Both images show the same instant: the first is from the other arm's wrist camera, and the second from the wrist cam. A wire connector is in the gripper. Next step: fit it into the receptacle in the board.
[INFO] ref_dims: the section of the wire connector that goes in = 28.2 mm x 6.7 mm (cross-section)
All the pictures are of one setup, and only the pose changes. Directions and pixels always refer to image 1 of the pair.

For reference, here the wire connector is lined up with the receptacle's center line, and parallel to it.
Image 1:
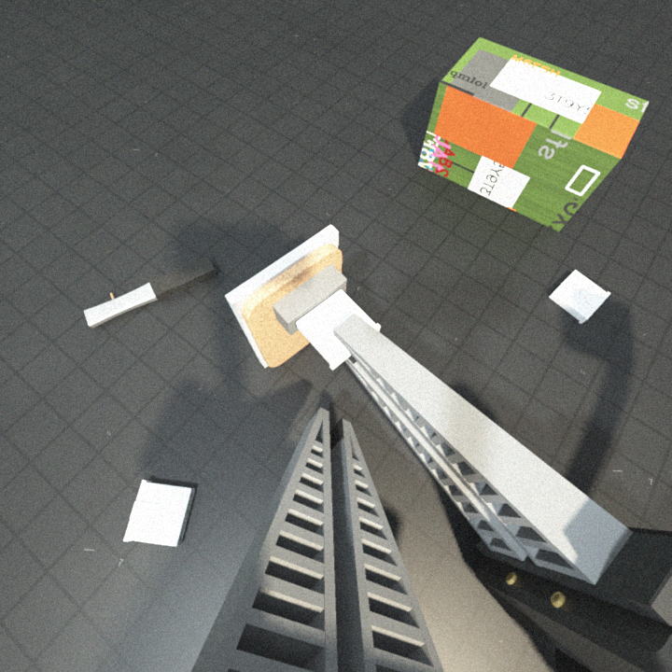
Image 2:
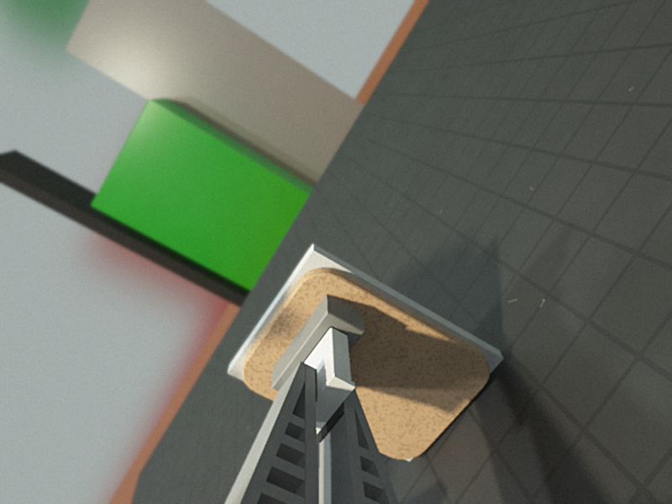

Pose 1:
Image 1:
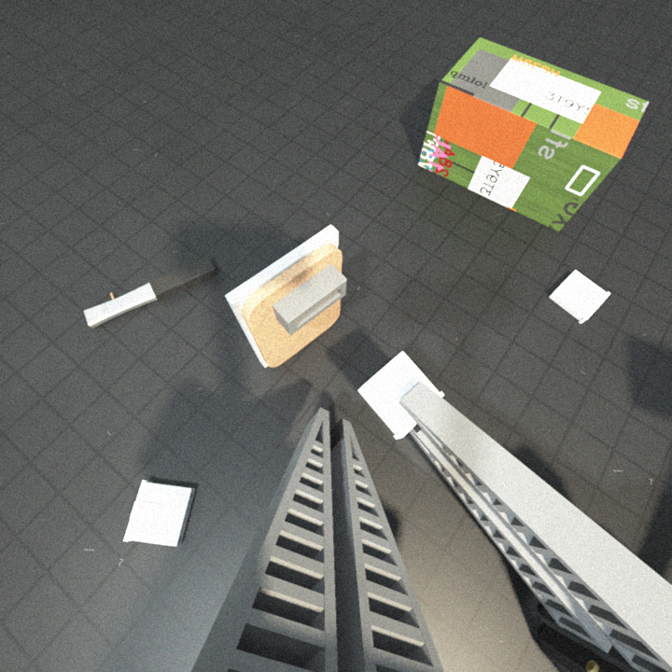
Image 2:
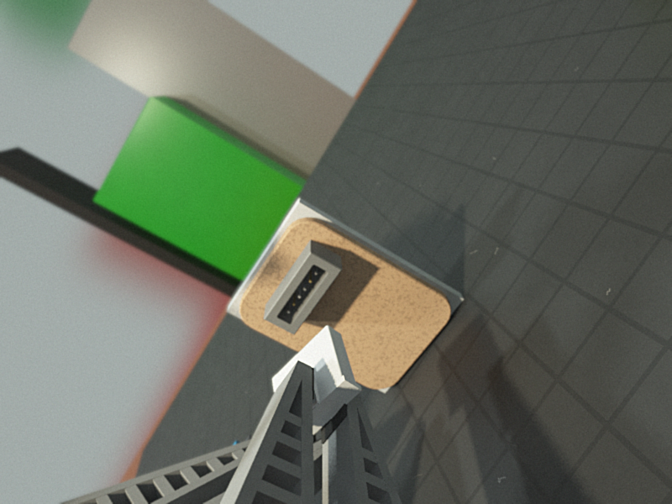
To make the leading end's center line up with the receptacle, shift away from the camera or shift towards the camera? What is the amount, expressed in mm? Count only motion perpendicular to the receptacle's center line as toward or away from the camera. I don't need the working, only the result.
2.1 mm towards

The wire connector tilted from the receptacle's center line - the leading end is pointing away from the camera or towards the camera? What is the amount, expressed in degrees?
10 degrees towards

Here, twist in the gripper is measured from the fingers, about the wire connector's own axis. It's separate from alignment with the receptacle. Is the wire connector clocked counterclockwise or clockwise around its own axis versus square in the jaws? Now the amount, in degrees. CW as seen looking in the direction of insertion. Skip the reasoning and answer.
10 degrees clockwise

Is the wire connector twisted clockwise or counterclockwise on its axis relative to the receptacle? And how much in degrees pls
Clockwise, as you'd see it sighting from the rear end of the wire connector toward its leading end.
10 degrees clockwise

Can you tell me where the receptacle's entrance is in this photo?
[318, 308]

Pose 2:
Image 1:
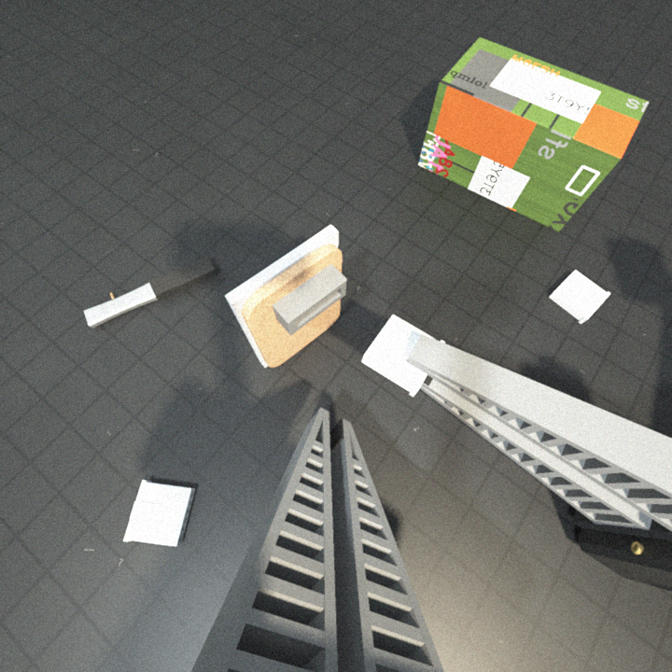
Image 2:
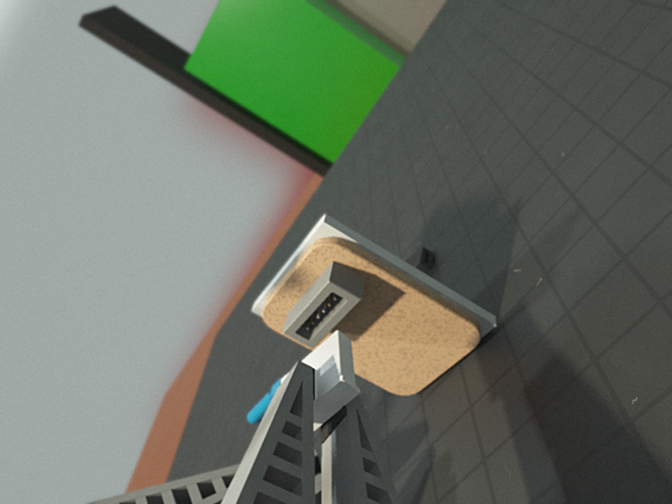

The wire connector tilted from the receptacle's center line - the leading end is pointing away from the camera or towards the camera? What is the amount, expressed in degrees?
6 degrees towards

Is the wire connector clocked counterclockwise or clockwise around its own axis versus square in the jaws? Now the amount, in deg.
11 degrees clockwise

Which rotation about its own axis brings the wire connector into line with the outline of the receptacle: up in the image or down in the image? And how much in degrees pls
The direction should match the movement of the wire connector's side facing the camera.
11 degrees down

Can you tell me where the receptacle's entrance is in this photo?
[318, 308]
